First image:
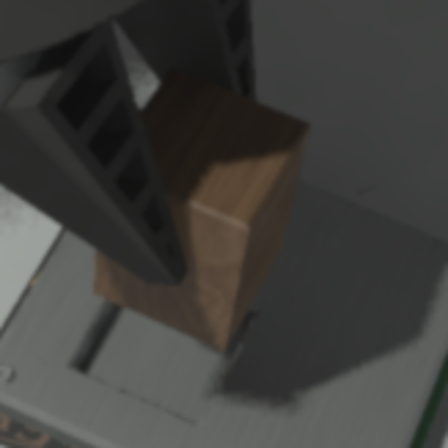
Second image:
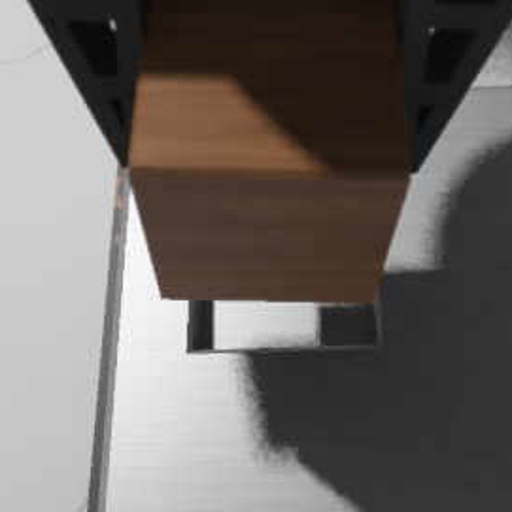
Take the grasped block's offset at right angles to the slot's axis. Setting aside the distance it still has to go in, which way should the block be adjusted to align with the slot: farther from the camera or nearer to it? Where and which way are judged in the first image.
Farther
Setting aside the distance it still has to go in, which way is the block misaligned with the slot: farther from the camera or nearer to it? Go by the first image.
Nearer
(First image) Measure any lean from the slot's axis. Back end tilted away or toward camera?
away
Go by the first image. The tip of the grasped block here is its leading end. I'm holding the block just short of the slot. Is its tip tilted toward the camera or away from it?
Toward the camera.
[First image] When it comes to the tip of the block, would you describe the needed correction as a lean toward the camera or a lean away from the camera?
Away
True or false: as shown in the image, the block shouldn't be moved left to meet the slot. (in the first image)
False
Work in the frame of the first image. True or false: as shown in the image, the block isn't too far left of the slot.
True
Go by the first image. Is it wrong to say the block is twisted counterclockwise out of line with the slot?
Yes
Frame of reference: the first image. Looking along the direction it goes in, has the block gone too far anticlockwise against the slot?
No
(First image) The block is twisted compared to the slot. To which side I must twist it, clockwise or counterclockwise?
Counterclockwise
